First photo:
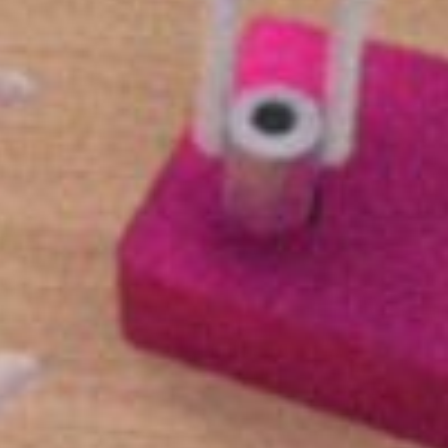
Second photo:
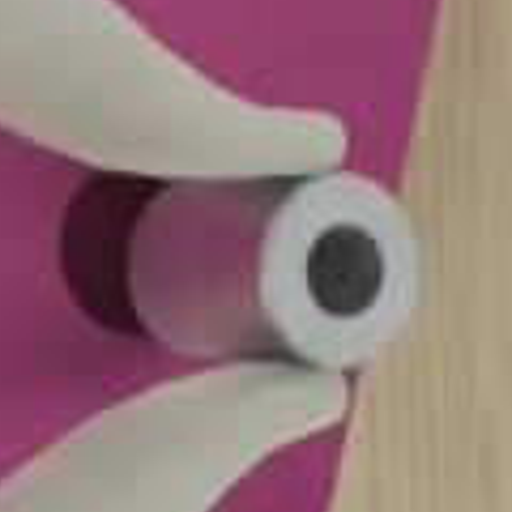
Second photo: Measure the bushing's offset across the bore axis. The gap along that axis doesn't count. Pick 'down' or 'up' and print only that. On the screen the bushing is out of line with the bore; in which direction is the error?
down
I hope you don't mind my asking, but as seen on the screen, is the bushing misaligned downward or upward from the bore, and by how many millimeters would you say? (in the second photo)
Downward, 1.4 mm
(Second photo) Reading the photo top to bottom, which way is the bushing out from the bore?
Toward the bottom
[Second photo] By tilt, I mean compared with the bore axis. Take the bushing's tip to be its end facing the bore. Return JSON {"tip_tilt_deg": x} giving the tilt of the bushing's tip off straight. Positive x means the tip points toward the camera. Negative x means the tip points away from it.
{"tip_tilt_deg": 5}
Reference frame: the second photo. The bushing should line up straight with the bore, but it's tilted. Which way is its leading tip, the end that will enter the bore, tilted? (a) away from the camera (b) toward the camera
b
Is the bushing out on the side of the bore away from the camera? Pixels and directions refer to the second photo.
Yes
